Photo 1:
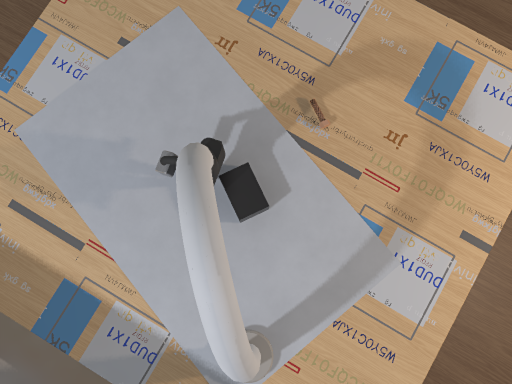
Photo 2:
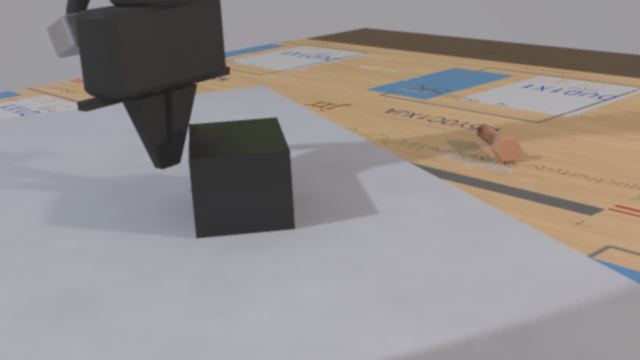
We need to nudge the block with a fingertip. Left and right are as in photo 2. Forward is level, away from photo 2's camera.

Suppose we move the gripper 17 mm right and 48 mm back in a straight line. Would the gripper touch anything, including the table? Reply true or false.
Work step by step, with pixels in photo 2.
Path of the gripper's tip: (167, 166) to (182, 186)
Height above the table: 20 mm to 20 mm
After 12 mm, a finger hits the block at (189, 124).
Answer: true
